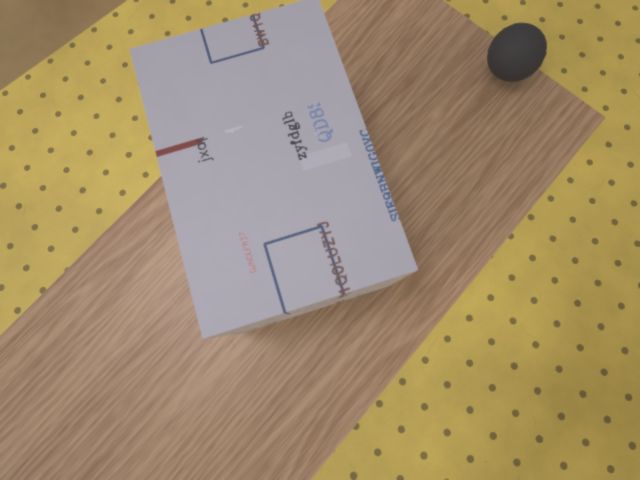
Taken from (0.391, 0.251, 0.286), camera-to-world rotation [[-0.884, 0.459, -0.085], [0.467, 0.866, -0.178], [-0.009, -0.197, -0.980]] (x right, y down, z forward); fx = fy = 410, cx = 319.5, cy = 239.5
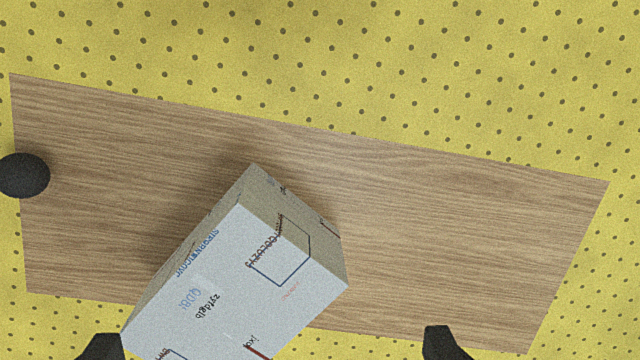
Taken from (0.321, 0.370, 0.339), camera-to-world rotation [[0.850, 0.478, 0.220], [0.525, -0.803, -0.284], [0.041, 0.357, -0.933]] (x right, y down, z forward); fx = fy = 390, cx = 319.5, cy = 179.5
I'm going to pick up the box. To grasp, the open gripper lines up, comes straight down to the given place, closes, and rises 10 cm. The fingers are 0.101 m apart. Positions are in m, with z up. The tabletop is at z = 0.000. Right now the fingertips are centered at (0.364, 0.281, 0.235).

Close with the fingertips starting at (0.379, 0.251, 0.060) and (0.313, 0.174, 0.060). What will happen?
It slips out as the fingers close.
